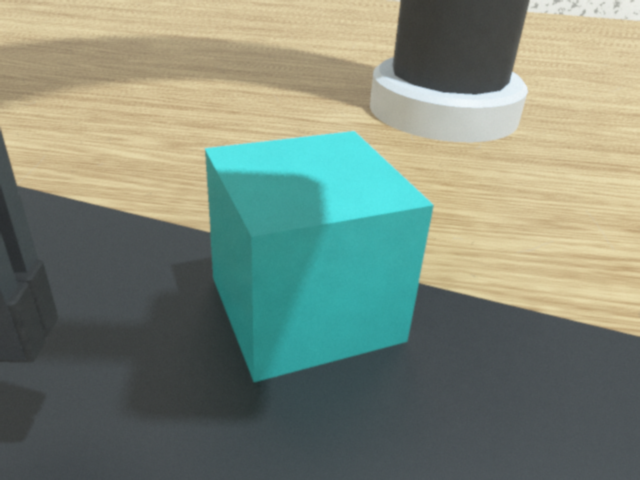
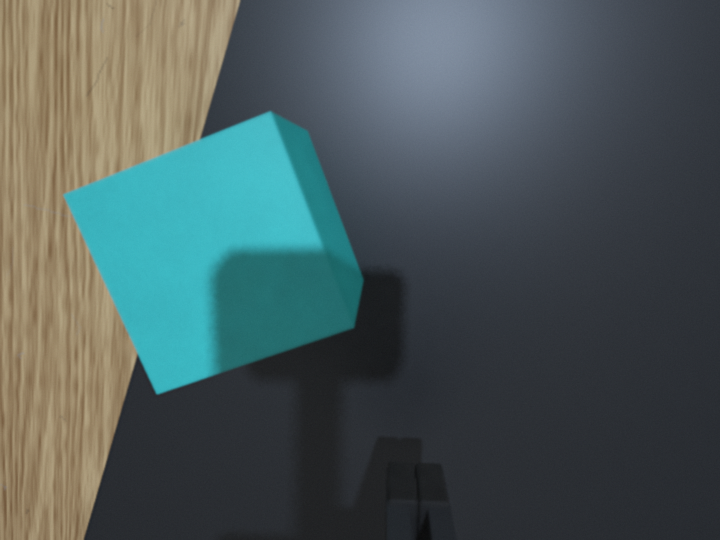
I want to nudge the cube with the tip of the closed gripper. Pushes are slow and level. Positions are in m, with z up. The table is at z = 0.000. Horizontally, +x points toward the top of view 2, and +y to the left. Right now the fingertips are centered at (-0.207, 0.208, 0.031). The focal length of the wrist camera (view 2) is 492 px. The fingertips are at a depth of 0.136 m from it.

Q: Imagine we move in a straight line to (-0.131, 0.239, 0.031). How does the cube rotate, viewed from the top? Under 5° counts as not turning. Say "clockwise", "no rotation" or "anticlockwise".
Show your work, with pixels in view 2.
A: The push goes from (413, 496) to (295, 225).
In view 2, it goes mostly up.
The center of mass is at (242, 245). Projected to the push's height, it's at (235, 248).
The push's line passes right of the center of mass.
Pushing up, right of the center of mass, turns it counterclockwise.
Answer: anticlockwise

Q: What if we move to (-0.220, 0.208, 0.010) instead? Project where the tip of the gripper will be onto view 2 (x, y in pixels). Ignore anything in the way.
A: (408, 491)

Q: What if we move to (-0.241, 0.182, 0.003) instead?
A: (484, 536)

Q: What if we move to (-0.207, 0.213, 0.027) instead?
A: (397, 488)
